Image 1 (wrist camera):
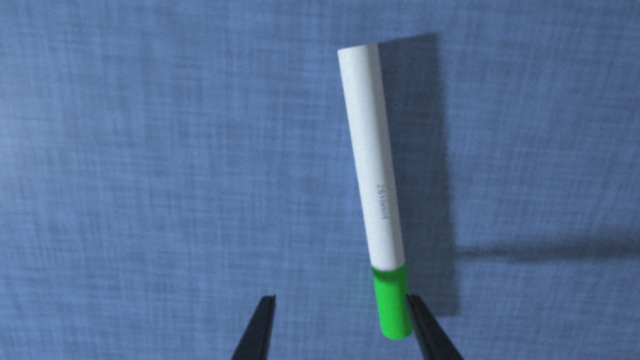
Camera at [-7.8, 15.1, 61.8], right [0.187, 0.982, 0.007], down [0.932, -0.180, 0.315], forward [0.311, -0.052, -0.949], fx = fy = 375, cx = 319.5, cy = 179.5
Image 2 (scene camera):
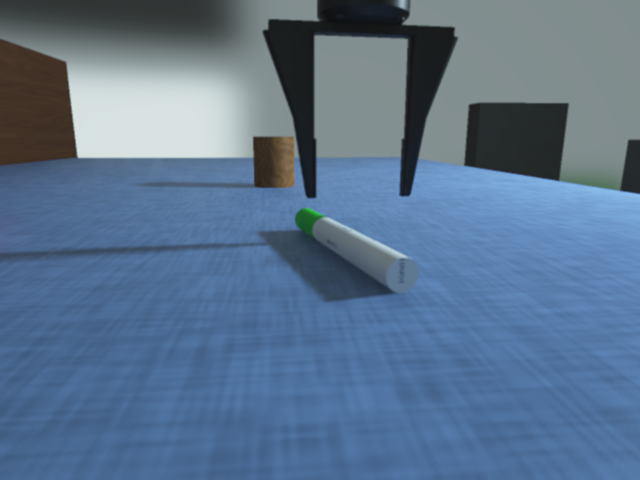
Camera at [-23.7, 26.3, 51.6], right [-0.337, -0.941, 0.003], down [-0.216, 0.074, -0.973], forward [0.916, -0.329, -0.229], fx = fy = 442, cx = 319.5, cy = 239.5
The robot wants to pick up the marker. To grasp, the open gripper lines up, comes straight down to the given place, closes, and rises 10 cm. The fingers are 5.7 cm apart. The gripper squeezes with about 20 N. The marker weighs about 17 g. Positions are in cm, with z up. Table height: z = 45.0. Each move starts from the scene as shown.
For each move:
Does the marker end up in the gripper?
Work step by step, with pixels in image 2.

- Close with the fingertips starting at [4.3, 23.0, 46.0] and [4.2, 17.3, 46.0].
Open fingertips: [220, 227] and [306, 222]
Their height above the table: 1.0 cm
Way in: a finger hits the marker at [313, 212].
Answer: No

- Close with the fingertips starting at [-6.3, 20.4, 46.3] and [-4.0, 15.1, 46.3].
Open fingertips: [312, 263] and [393, 242]
Their height above the table: 1.3 cm
Way in: clear.
The fingers overlap it by 0.3 cm from their tips.
They meet a corner or a slope.
That's too steep for friction to hold.
Answer: No

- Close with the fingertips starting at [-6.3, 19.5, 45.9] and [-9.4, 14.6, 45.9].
Open fingertips: [332, 270] and [467, 279]
Their height above the table: 0.9 cm
Way in: clear.
The fingers overlap it by 0.7 cm from their tips.
They only catch its edge, so the first finger pushes it aside.
Answer: No
